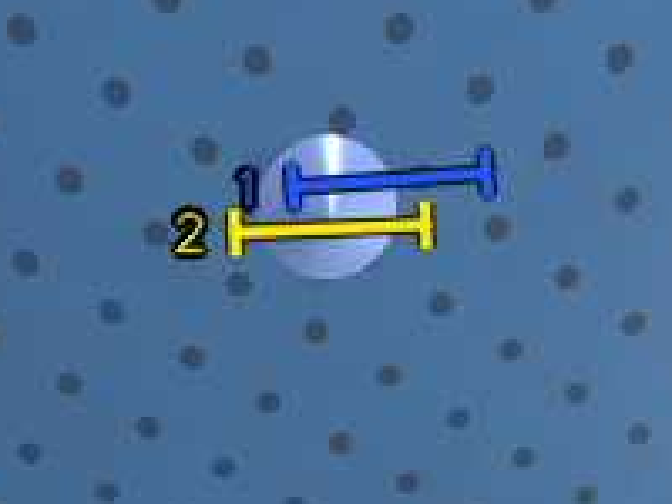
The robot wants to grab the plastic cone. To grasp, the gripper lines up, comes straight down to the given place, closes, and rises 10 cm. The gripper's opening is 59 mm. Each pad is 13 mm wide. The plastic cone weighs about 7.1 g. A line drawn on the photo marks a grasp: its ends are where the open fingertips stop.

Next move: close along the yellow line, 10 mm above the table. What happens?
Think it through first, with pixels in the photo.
Open fingertips: (235, 232) and (425, 224)
Way in: clear.
The fingers overlap it by 5 mm from their tips.
They meet a corner or a slope.
That's too steep for friction to hold.
Answer: It slips out of the fingers as they lift.
